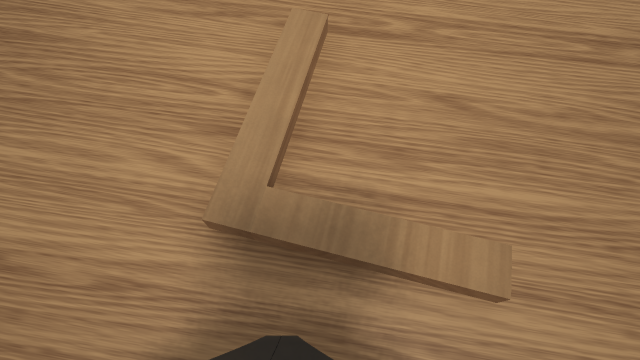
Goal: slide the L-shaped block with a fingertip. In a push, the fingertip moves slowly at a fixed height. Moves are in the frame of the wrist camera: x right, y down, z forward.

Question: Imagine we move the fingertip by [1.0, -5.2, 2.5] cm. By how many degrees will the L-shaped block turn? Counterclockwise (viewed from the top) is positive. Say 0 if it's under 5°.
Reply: 0

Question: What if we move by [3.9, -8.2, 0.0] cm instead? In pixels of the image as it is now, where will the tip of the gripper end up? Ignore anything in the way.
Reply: [386, 124]
